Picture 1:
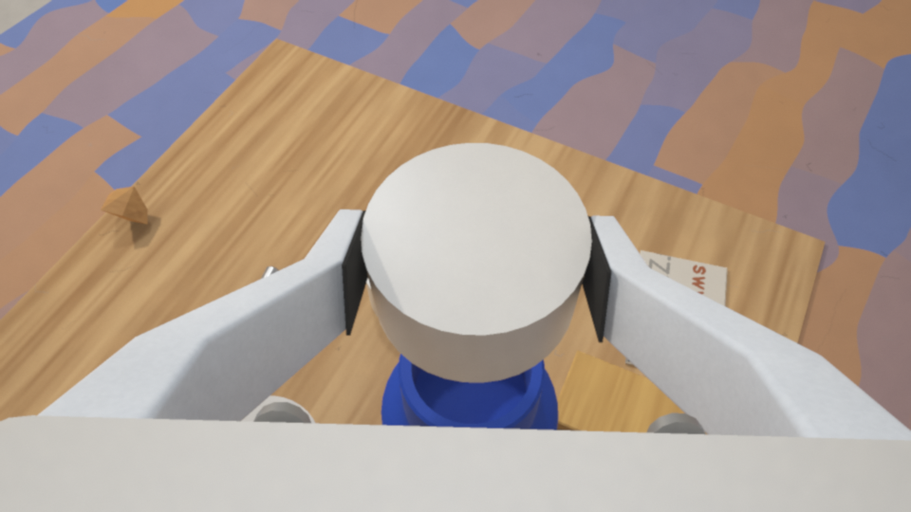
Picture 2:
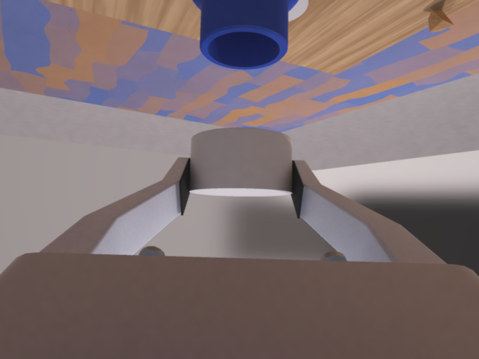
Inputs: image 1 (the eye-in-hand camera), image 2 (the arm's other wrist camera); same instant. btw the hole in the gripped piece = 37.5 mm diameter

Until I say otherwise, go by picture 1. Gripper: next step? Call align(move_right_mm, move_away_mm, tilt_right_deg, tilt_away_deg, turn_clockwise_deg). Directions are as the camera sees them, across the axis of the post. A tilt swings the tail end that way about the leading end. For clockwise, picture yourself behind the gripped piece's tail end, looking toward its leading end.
align(0.0, 0.2, 1, 1, 0)
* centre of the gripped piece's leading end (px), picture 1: (474, 288)
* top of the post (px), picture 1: (471, 365)
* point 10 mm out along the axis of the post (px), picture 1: (472, 348)
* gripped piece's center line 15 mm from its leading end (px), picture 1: (475, 249)
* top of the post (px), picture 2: (243, 51)
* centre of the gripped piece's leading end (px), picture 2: (241, 141)
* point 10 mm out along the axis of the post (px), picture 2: (243, 74)
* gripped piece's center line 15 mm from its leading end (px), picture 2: (240, 177)
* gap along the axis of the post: 38.3 mm
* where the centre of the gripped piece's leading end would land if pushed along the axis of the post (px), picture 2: (243, 51)
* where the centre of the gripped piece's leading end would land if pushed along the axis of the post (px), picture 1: (471, 366)
